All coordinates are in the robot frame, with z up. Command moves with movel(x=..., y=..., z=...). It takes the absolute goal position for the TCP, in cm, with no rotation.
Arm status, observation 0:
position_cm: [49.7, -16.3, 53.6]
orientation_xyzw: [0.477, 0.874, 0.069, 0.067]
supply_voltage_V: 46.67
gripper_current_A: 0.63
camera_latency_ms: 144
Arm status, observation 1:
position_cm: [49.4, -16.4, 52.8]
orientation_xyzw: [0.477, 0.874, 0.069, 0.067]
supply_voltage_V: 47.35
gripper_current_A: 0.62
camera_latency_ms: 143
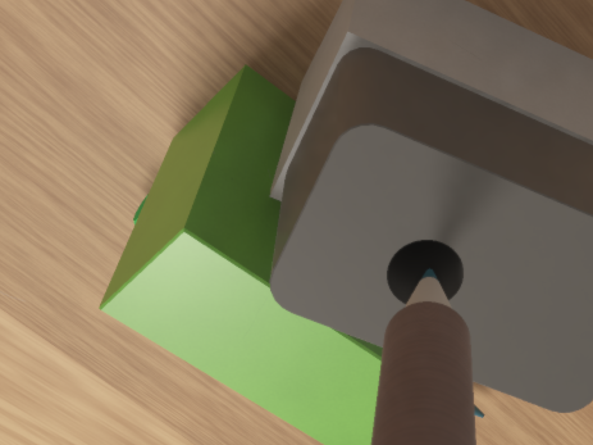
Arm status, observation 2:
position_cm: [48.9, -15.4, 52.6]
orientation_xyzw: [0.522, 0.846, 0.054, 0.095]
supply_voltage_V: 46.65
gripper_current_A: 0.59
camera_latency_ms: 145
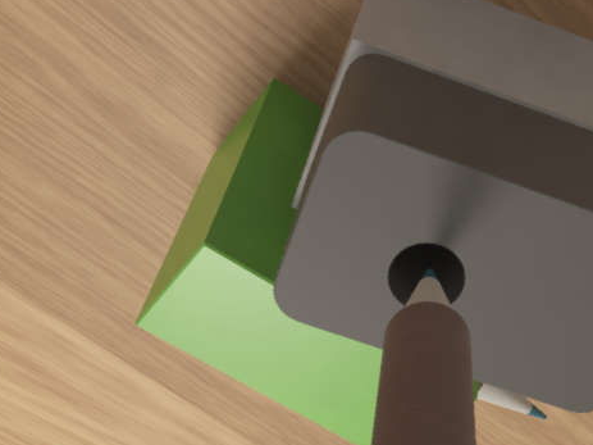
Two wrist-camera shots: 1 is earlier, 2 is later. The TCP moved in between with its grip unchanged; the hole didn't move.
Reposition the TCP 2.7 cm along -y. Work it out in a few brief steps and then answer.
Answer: Now at [48.9, -15.4, 52.6]
Move by [0.0, -2.7, 0.0]
x: 48.9 + 0.0 = 48.9
y: -15.4 - 2.7 = -18.1
z: 52.6 + 0.0 = 52.6
Answer: movel(x=48.9, y=-18.1, z=52.6)
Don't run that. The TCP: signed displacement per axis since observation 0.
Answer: [-0.8, 0.9, -1.0]
